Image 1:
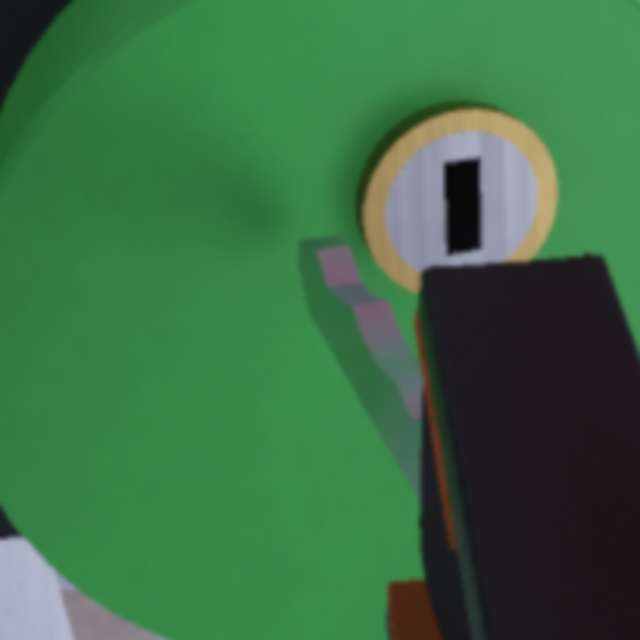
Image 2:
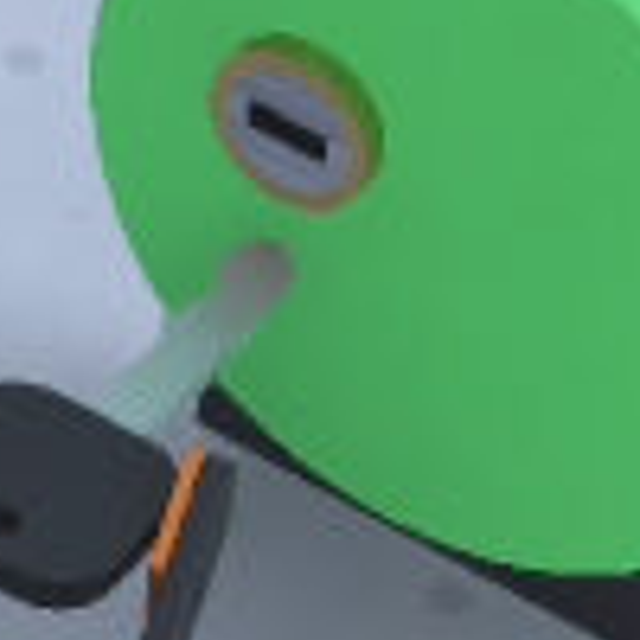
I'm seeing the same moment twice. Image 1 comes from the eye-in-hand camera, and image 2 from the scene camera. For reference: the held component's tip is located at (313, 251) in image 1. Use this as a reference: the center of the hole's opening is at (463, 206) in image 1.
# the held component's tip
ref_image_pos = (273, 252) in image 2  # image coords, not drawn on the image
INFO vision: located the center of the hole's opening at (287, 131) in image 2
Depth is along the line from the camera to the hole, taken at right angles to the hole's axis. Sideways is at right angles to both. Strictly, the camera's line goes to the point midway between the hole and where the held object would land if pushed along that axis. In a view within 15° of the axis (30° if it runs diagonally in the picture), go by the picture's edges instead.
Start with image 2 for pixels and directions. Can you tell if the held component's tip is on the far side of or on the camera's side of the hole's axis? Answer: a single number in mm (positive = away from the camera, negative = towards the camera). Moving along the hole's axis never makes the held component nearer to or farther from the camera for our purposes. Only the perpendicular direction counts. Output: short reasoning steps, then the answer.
Image 2: tip at (273, 252), hole at (287, 131)
Image 1: tip at (313, 251), hole at (463, 206)
Let g be the gap along the axis, d the offset away from image 2's camera, and s the offset downward in image 2
s ≈ 7.7 mm
In image 2 it looks 9.3 mm out along the axis: 0.76 g + 0.66 d - 0.01 s = 9.3
In image 1 it looks -5.8 mm out along the axis: 0.46 g - 0.8 d + 0.39 s = -5.8
Solving: g = 1.9 mm, d = 12.1 mm
Answer: +12.1

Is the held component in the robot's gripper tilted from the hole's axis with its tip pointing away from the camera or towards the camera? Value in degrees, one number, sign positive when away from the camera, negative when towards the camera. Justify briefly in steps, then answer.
If it were straight, the held component would be seen about 50° from end-on
It's seen about 46° from end-on
Its tail end leans 50 - 46 = 4° towards the camera, so its tip points away from the camera
Answer: +4

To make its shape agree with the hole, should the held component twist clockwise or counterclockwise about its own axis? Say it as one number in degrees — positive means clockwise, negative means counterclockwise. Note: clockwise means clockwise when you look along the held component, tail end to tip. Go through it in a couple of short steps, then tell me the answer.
Across its tip, its midline runs from (262, 246) to (284, 258)
Matched to the hole, that would run from (262, 247) to (284, 257)
So it's rolled about 2° clockwise
Answer: -2
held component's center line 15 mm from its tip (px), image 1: (364, 329)
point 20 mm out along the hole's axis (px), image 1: (544, 292)
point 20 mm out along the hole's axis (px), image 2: (173, 240)
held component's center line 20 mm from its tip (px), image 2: (170, 357)
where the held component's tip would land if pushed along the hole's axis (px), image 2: (283, 242)
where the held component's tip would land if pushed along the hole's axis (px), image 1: (309, 243)

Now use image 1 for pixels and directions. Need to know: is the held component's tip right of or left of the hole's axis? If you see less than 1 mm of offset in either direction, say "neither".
left

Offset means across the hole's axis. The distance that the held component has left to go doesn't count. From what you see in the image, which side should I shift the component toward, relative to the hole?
The right
